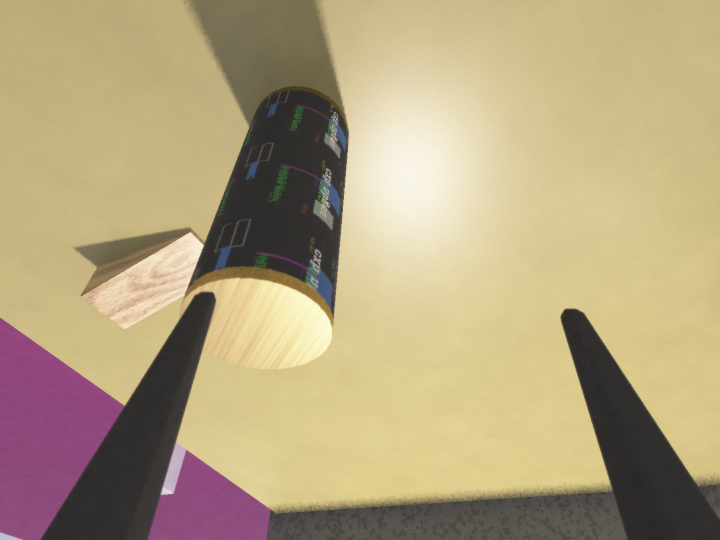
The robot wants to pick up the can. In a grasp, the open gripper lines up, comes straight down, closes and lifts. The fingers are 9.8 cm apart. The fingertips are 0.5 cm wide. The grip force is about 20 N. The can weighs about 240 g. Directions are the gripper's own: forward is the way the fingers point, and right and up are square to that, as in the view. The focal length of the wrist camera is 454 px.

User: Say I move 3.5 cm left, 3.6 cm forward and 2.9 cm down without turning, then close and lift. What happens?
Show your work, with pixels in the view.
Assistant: Open fingertips: (160, 269) and (417, 281)
Their height above the table: 11.1 cm
Way in: clear.
The fingers overlap it by 2.3 cm from their tips.
Width at the pads: 5.4 cm
Once gripped, the pads press on it about 5° from head-on.
Weight: about 240 g
Center of mass: (284, 209), 0.4 cm horizontally from the middle of where it's gripped
The pads can hold that.
Answer: It's held firmly, and lifts cleanly.
